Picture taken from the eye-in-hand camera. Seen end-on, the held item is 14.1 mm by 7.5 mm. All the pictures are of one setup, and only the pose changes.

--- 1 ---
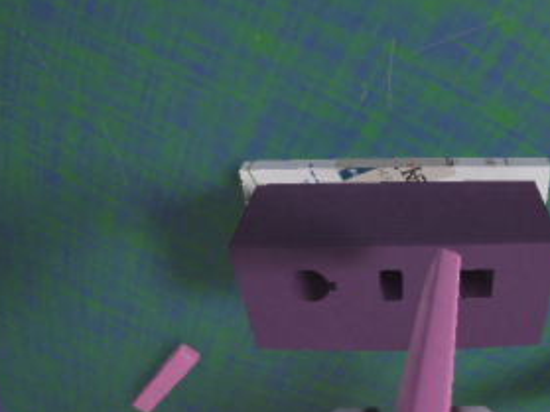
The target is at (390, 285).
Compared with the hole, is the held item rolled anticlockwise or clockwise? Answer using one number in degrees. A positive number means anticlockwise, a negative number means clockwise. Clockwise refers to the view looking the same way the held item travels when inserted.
-19
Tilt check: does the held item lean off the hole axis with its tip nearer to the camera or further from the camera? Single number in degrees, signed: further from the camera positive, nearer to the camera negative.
19
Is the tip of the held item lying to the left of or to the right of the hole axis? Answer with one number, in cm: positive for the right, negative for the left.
1.78
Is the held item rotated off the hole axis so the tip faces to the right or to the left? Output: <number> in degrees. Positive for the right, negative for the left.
7
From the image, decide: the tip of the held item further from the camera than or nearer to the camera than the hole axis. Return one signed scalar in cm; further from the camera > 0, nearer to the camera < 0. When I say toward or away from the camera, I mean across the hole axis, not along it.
-2.38
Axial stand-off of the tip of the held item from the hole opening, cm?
2.03 cm

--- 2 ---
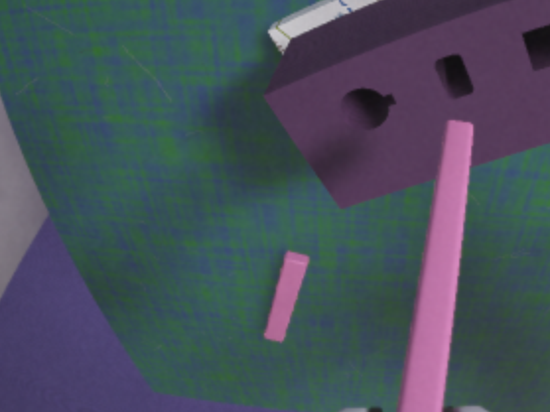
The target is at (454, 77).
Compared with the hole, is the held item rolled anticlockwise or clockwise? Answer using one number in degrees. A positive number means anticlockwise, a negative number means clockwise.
-25
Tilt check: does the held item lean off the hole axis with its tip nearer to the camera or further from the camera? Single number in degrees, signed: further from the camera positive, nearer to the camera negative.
-3
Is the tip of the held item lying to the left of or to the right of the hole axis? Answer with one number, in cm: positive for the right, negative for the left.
-0.16
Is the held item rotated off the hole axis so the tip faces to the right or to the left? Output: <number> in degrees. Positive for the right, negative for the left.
9
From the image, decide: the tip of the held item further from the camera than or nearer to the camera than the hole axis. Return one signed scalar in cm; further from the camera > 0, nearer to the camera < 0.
0.32
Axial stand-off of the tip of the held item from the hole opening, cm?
2.93 cm

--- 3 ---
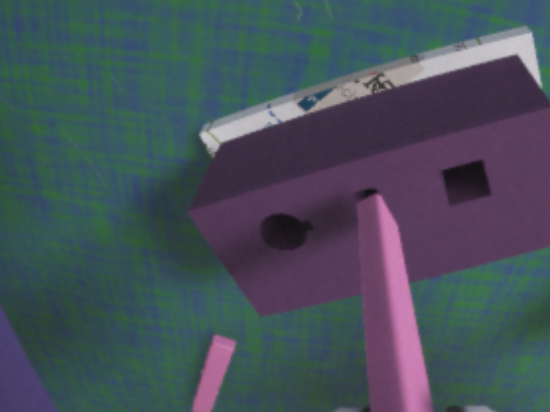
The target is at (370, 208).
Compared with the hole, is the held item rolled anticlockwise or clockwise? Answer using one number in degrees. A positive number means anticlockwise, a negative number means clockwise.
8
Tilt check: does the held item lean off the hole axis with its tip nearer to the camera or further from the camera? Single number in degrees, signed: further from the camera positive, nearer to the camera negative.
10
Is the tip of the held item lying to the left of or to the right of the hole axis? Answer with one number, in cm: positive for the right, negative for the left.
0.22
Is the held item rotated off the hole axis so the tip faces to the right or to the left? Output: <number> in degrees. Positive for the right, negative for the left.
-3
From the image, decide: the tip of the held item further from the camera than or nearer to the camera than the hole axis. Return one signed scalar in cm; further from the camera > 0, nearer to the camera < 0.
-0.51
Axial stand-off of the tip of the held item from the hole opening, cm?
0.98 cm

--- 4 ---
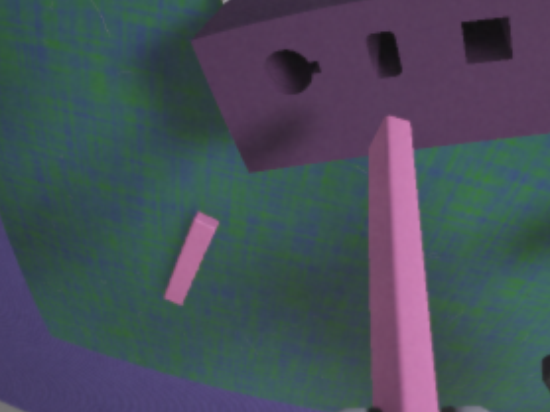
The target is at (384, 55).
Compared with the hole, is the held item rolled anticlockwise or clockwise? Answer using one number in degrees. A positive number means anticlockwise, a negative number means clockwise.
-33
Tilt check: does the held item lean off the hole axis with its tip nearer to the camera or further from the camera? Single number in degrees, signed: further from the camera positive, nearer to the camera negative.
-4
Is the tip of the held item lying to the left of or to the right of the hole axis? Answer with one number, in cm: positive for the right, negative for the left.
0.44
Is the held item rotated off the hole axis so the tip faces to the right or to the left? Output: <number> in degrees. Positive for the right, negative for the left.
-6
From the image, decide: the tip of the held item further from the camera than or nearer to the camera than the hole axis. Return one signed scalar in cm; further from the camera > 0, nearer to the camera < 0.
1.03
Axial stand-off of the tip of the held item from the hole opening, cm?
2.73 cm

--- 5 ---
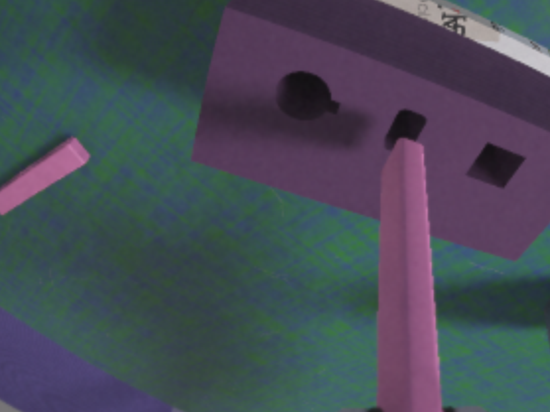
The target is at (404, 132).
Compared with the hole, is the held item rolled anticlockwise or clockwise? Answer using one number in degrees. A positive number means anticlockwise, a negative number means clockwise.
1
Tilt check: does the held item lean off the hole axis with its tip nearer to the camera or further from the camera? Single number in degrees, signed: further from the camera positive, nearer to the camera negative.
1
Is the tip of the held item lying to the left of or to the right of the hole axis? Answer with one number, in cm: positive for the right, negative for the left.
-0.06
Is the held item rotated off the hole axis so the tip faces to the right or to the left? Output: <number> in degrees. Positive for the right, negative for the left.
-1
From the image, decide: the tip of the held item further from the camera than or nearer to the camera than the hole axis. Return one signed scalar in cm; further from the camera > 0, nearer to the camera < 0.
0.15
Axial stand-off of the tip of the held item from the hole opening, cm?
1.04 cm

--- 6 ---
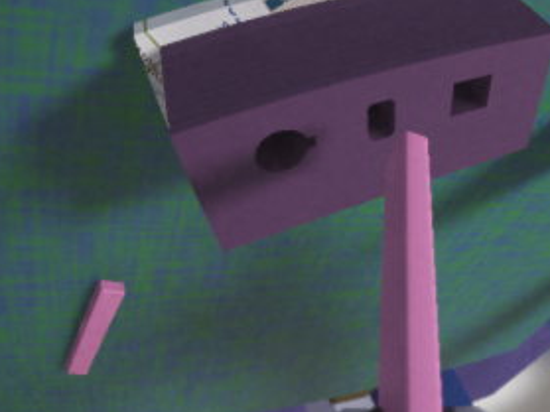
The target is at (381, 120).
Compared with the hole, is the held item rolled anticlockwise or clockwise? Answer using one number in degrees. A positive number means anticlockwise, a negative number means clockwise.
-23
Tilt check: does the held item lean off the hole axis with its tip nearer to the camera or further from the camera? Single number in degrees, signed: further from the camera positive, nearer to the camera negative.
19
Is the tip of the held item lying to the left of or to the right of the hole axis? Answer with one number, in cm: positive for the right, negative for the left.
0.15
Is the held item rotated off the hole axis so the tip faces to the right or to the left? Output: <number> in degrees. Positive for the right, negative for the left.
19
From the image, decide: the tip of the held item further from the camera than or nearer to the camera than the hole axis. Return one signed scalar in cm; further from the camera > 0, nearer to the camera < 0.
-0.29
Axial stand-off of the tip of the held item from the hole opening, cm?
1.74 cm

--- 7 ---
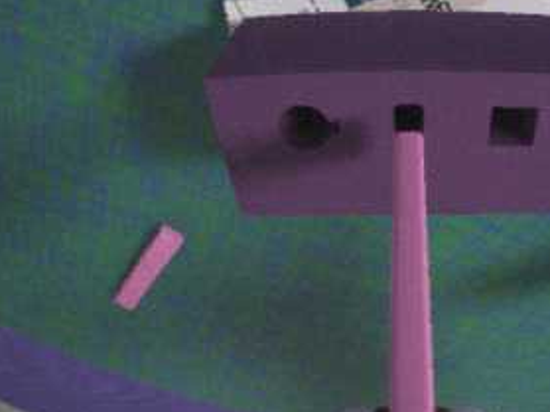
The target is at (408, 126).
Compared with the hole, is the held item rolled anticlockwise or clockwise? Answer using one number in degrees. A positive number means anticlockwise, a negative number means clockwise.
0
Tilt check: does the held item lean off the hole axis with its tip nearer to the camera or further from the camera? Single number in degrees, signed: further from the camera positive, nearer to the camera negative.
0
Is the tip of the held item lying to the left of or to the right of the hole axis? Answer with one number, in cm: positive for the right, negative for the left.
0.00
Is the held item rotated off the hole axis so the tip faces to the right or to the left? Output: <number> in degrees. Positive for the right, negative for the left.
0
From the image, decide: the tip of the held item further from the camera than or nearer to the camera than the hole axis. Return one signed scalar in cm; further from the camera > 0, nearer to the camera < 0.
0.00
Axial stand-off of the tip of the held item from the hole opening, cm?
1.20 cm
